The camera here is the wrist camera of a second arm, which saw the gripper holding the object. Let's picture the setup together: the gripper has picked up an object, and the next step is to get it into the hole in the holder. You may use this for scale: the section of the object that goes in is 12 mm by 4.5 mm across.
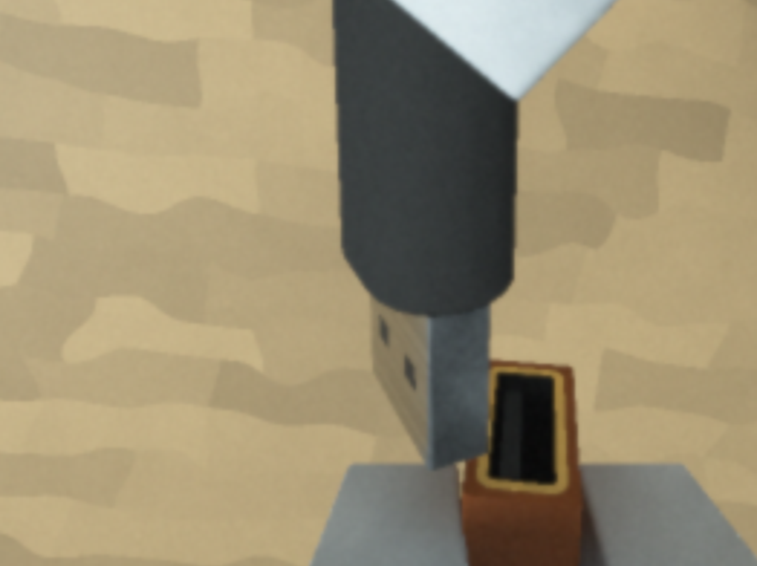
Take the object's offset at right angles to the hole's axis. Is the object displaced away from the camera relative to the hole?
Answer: No
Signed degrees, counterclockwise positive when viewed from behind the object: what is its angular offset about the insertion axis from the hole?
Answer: +31
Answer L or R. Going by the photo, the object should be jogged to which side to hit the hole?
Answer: R
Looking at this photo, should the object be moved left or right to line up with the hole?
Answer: It should be moved right.
